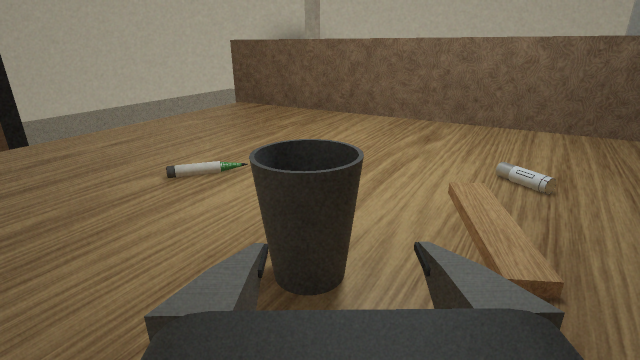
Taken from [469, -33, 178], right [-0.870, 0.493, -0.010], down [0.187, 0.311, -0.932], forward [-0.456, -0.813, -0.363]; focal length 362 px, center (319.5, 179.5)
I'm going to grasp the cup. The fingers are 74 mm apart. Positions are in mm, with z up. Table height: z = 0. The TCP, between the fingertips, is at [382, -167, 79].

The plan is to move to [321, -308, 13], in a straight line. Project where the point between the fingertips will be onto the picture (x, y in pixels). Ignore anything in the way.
[314, 221]

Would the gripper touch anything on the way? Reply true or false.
true
